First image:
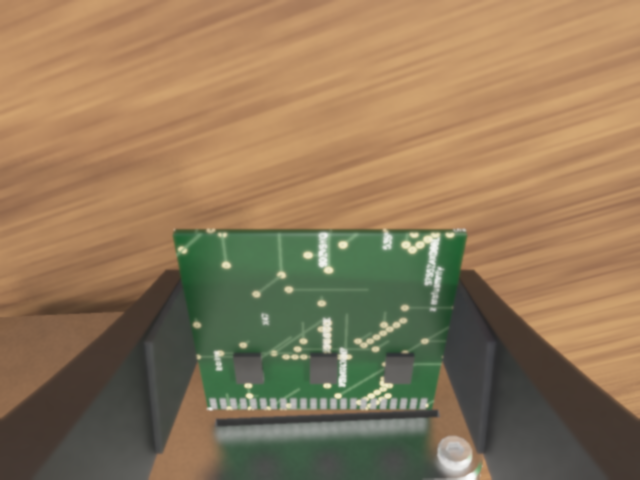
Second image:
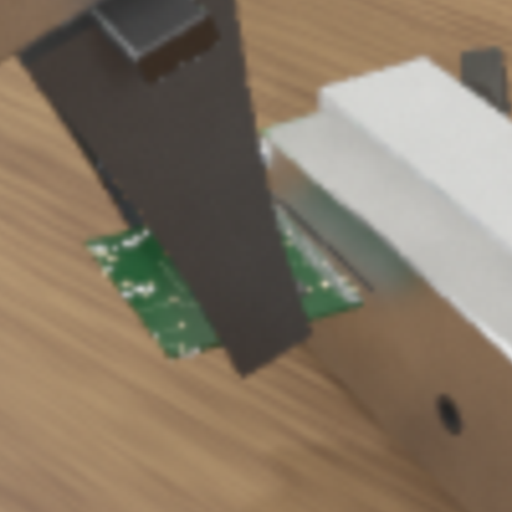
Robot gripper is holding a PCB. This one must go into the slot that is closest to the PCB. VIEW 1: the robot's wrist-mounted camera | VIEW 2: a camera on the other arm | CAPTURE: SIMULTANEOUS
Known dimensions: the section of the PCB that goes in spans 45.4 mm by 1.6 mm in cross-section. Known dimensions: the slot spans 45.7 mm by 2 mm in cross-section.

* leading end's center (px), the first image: (320, 406)
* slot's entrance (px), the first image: (327, 417)
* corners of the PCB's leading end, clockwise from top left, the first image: (210, 403), (429, 403), (430, 410), (209, 410)
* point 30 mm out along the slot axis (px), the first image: (321, 311)
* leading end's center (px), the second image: (314, 248)
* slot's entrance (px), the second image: (319, 238)
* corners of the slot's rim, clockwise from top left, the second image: (268, 188), (373, 286), (373, 294), (269, 195)
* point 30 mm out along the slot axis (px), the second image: (201, 278)
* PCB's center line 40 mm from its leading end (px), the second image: (151, 291)
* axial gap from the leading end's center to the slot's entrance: 2 mm
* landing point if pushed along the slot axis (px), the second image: (322, 246)
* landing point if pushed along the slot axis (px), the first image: (320, 413)
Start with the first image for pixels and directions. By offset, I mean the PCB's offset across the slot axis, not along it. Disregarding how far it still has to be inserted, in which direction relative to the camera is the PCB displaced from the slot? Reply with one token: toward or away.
away
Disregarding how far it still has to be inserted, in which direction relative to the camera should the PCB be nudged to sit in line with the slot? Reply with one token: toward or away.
toward
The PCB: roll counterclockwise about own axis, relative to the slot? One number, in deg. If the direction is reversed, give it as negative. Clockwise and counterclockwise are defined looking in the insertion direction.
-1
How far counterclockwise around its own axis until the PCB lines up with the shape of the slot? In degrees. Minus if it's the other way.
+1
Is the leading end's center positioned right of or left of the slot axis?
left
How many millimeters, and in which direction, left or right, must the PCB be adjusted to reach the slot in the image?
1 mm, right
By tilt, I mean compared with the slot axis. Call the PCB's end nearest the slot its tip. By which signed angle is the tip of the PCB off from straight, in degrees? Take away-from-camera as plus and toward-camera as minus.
+3°
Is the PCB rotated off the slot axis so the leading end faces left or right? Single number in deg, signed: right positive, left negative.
-2
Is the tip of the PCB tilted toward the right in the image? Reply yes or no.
no
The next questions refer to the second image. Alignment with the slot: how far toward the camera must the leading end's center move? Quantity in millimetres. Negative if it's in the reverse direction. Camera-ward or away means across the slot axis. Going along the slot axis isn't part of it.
0
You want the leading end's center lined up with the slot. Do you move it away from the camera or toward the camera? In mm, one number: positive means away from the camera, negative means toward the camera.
0
